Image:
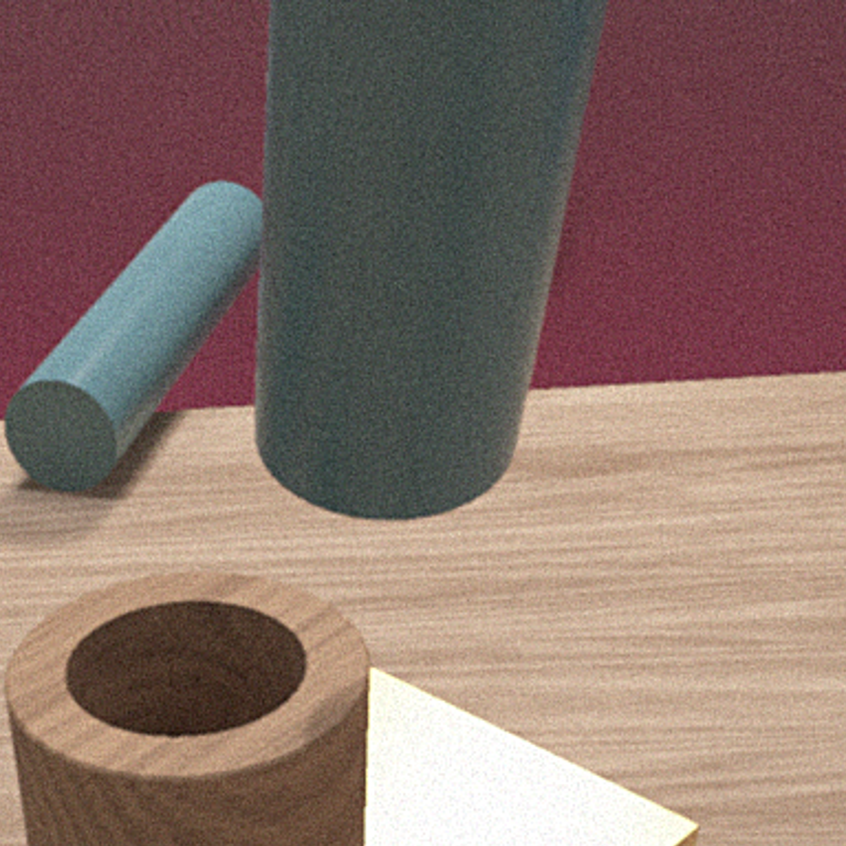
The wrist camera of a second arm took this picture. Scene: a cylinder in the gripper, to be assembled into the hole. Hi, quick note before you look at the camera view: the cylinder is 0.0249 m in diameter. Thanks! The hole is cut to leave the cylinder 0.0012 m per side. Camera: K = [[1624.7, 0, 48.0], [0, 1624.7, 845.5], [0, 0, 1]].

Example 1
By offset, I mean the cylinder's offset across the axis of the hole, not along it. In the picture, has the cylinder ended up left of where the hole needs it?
No

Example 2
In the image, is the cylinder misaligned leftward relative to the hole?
No

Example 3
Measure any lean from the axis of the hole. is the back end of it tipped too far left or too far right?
right

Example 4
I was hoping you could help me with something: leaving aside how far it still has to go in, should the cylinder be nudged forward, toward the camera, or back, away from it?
back

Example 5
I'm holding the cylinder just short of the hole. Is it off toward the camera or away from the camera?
It's off toward the camera.

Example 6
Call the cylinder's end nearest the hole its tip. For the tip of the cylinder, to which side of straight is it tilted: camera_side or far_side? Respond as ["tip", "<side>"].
["tip", "far_side"]

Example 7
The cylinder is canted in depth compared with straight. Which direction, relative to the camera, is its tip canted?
Away from the camera

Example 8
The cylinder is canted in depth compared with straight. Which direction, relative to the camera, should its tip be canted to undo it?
Toward the camera
